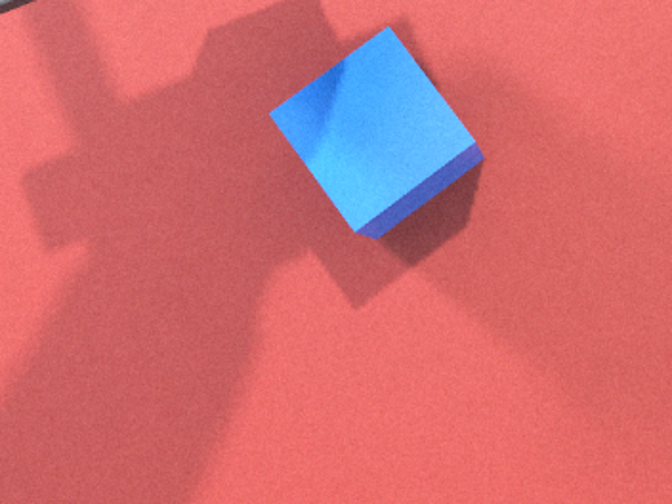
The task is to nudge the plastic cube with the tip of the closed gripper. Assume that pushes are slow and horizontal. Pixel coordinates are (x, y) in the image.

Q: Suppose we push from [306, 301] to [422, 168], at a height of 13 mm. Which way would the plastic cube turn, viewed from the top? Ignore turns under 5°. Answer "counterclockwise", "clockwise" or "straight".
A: counterclockwise
